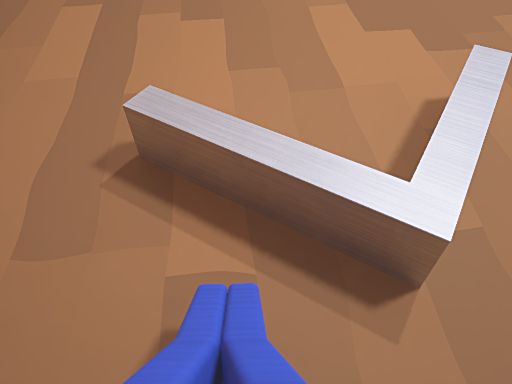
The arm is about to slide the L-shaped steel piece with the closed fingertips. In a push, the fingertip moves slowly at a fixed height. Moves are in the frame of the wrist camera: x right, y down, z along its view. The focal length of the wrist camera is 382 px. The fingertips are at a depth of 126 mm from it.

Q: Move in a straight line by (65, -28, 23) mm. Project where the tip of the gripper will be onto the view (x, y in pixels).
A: (399, 218)

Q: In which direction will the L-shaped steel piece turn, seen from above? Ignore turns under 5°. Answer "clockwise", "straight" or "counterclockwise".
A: counterclockwise
